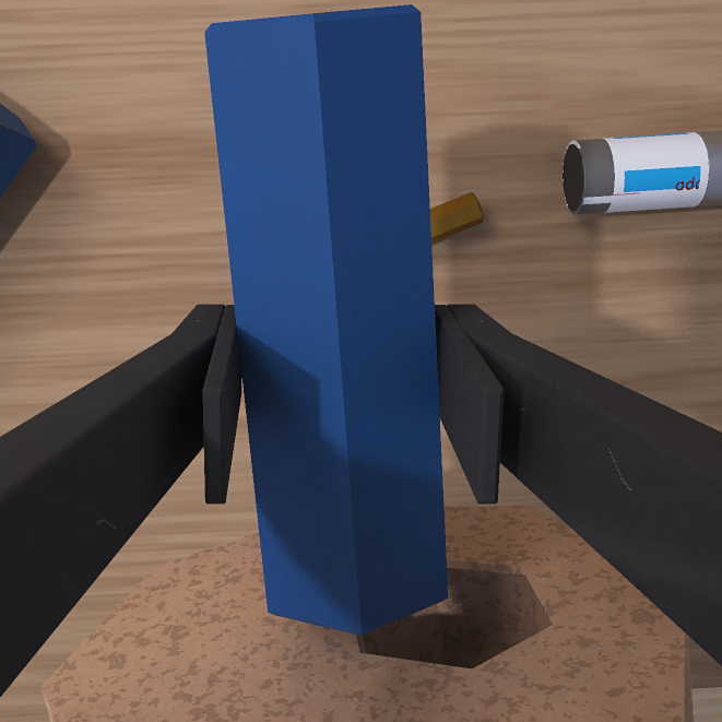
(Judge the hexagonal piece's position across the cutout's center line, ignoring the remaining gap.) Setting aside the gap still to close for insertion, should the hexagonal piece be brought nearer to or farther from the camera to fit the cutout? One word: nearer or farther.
farther

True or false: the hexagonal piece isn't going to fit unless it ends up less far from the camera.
False

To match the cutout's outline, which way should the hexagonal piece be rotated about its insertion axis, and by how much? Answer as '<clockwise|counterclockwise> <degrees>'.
counterclockwise 2

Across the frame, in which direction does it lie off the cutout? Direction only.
left

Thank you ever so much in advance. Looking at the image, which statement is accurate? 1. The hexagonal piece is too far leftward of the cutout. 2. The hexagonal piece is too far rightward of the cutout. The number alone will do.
1

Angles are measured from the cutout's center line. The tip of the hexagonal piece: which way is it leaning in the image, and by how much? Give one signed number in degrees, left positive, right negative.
4°

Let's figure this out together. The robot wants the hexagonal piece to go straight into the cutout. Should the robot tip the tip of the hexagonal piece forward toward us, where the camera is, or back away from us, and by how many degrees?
Forward toward us, 3 degrees.

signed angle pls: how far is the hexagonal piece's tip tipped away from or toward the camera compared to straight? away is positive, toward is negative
+3°

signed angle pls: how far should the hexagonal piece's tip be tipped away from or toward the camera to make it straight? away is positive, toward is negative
-3°
